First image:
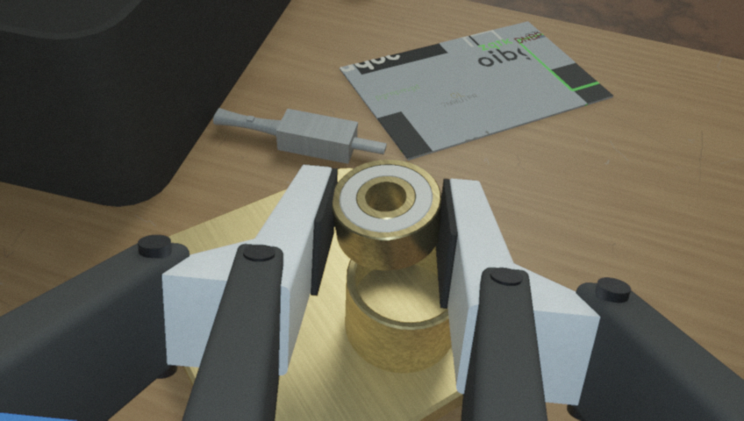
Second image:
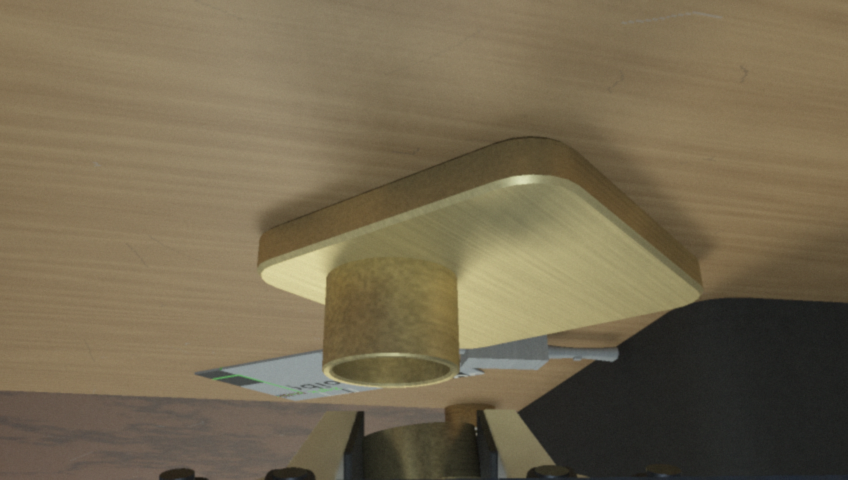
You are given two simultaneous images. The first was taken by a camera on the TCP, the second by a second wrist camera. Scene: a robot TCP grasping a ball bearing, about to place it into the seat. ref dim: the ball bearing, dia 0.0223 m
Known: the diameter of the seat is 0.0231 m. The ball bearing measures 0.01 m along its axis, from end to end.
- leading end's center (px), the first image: (388, 228)
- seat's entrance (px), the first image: (406, 276)
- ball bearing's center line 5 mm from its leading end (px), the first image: (386, 213)
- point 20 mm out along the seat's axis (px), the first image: (415, 216)
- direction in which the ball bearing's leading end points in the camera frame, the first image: [0.06, 0.67, 0.74]
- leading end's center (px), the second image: (418, 434)
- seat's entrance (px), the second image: (391, 373)
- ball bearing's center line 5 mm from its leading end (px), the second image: (421, 460)
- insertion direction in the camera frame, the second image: [-0.01, -0.92, 0.40]
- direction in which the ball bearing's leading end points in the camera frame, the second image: [-0.11, -0.91, 0.41]
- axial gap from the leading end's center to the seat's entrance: 11 mm
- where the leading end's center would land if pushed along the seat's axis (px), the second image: (417, 377)
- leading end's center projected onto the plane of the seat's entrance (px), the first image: (384, 260)
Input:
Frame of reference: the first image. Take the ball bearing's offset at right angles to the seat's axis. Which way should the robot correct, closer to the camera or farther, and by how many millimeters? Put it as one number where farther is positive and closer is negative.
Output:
-4 mm
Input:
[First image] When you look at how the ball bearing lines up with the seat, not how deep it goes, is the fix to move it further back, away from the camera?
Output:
No
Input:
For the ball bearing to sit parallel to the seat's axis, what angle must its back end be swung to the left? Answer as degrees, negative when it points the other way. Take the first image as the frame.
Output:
-6
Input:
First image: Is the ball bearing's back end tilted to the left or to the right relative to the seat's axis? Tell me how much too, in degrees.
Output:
6 degrees left
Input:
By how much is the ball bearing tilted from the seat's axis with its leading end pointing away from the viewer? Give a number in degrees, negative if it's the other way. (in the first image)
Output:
1
